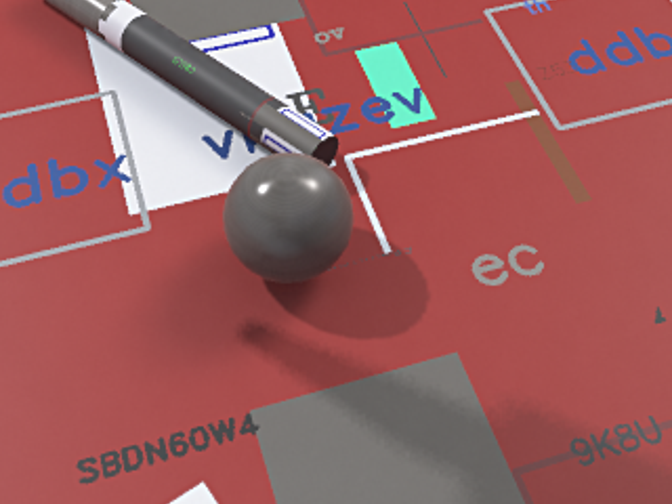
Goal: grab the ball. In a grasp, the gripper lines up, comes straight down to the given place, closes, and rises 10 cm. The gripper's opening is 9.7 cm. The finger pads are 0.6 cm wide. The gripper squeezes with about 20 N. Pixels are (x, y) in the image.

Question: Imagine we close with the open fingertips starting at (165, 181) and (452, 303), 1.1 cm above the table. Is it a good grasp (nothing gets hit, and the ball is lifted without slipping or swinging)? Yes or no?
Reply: Yes
